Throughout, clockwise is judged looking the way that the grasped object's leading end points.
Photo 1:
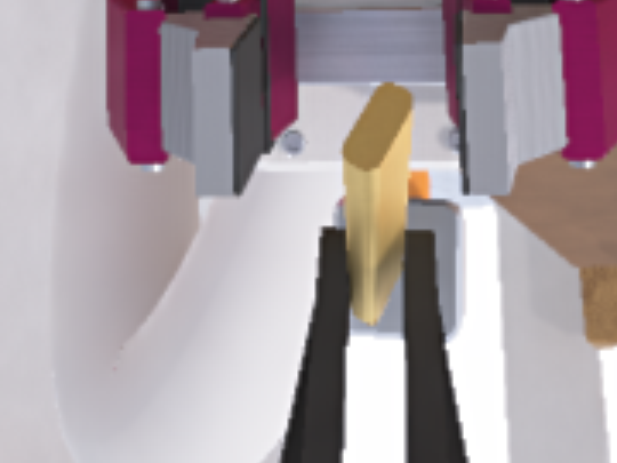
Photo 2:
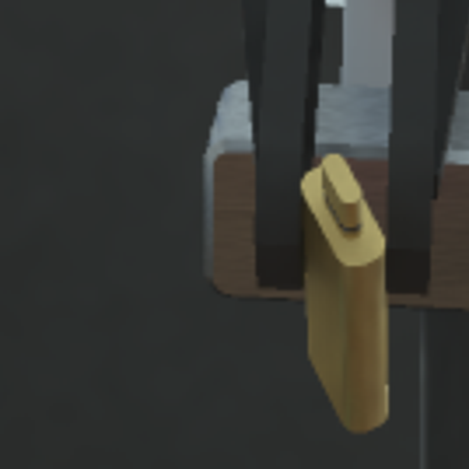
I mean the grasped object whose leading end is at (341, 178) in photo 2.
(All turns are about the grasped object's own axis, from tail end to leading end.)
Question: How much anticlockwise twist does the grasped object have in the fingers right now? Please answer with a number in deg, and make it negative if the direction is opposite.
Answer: -28
